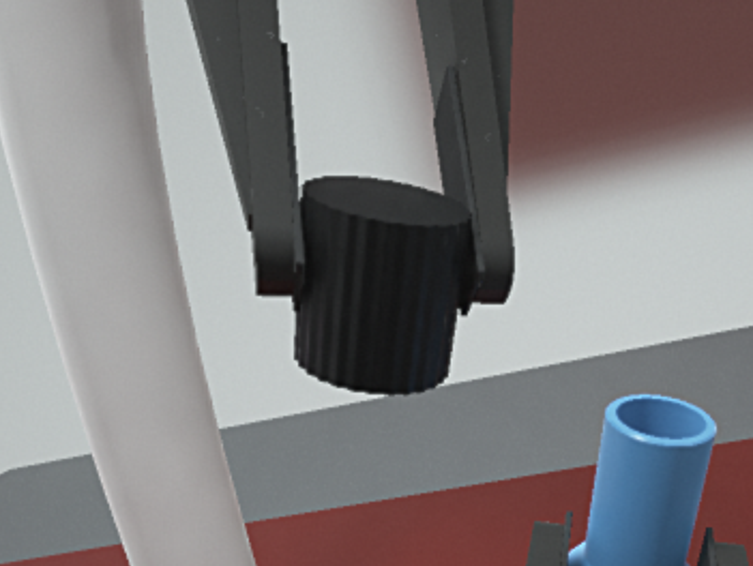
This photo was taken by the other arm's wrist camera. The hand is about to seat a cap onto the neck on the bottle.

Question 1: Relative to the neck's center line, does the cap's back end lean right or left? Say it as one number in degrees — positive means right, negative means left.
5
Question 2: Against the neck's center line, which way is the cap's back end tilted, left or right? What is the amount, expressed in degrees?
Right, 5°
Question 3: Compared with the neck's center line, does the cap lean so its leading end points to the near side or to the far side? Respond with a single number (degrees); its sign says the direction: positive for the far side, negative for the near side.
0
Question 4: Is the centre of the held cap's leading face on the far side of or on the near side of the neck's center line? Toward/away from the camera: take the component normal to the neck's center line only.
Far side
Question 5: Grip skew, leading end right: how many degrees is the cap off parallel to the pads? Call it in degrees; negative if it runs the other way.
-3
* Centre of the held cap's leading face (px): (373, 361)
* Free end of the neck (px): (661, 417)
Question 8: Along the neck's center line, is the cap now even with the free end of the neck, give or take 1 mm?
Yes
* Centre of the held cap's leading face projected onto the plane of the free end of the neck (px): (373, 368)
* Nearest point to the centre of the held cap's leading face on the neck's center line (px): (662, 410)
